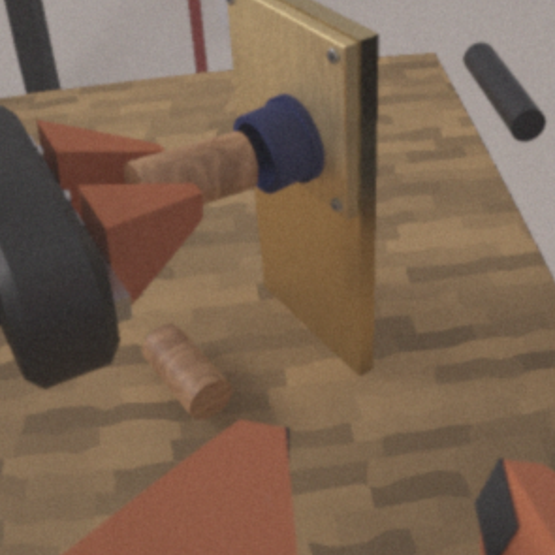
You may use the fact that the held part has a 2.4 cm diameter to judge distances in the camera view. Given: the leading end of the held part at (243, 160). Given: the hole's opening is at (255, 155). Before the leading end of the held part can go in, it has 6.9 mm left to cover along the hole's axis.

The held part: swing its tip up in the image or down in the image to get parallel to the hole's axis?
up
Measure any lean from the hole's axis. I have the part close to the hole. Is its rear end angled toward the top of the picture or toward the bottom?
Top
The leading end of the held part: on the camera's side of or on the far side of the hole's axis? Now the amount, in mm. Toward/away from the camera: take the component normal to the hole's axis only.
camera's side, 2 mm
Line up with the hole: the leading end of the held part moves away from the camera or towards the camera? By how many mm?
away, 2 mm
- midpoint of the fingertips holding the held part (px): (182, 179)
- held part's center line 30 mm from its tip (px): (174, 181)
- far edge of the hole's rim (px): (242, 160)
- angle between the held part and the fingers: 0°
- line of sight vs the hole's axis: 65°
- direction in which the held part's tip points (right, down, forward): [0.81, -0.30, 0.50]
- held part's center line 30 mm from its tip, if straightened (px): (178, 189)
